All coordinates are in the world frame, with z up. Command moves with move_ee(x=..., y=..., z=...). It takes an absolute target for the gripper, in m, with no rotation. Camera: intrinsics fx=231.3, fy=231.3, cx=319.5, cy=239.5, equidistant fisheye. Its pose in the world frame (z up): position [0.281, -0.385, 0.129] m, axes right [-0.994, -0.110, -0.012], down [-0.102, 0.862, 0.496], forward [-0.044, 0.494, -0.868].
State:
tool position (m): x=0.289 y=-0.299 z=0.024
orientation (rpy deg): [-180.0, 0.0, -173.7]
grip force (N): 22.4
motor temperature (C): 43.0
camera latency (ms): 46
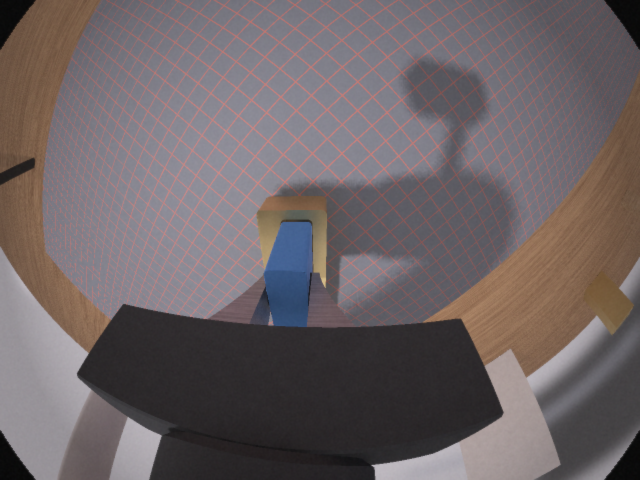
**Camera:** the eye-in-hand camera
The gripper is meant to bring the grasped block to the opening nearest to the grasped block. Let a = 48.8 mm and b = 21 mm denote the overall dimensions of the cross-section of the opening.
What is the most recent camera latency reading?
46 ms
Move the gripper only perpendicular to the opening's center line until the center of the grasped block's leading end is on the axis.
move_ee(x=0.289, y=-0.299, z=0.024)
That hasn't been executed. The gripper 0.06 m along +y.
move_ee(x=0.289, y=-0.239, z=0.024)
